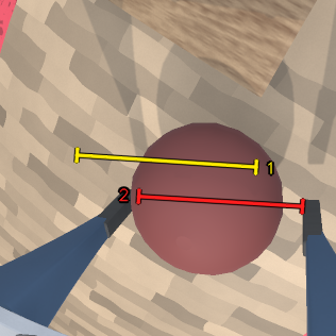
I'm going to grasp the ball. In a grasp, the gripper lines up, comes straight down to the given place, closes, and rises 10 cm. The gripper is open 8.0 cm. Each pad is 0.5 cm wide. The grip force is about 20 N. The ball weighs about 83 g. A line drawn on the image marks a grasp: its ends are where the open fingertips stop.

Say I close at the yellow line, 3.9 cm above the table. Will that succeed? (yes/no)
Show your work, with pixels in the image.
Open fingertips: (77, 155) and (256, 167)
Way in: a finger hits the ball at (254, 184).
Answer: no
